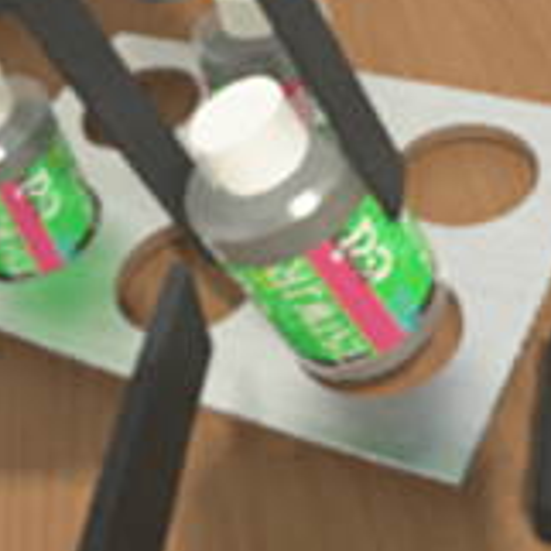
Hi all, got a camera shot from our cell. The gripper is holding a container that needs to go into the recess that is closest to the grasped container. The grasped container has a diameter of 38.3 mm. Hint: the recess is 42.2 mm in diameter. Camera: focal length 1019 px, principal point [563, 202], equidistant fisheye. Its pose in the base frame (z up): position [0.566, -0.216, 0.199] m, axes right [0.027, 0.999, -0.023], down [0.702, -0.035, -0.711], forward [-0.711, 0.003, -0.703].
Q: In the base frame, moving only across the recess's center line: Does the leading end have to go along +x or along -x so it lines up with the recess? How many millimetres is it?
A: -x, 7.8 mm

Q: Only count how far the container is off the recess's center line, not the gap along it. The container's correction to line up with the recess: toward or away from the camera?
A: Away

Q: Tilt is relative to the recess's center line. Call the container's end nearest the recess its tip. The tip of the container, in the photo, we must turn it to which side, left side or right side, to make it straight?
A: left

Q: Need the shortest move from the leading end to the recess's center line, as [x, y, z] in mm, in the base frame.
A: [-7.8, -1.8, 0.0]

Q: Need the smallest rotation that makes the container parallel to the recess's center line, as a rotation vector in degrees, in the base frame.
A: [-15, -2, 0]

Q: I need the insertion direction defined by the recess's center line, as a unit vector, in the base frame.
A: [0.00, 0.00, -1.00]

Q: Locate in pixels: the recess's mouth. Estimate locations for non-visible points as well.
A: [377, 326]

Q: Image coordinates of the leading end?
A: [372, 312]

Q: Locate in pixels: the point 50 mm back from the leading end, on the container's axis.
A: [266, 161]

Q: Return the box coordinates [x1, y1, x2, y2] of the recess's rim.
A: [293, 262, 464, 398]

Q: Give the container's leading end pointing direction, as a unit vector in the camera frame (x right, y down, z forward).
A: [0.28, 0.65, 0.70]

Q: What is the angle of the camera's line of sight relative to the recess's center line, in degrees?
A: 40 degrees

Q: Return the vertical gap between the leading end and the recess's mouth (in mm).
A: 14.7 mm

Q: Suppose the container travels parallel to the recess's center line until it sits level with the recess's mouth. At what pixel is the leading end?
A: [382, 352]

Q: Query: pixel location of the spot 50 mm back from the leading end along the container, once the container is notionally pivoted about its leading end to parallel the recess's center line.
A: [331, 146]
